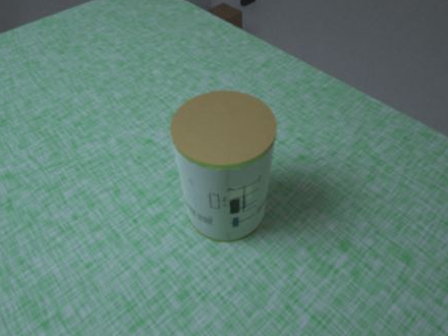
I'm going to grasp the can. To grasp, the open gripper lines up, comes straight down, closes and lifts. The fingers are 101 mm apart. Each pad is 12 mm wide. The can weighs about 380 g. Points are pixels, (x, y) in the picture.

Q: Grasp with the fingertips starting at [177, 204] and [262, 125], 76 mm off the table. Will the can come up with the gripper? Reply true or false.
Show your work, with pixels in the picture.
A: Way in: clear.
The fingers overlap it by 34 mm from their tips.
Width at the pads: 73 mm
Once gripped, the pads press on it head-on.
Weight: about 380 g
Center of mass: [224, 172], 3 mm horizontally from the middle of where it's gripped
The pads can hold that.
Answer: true
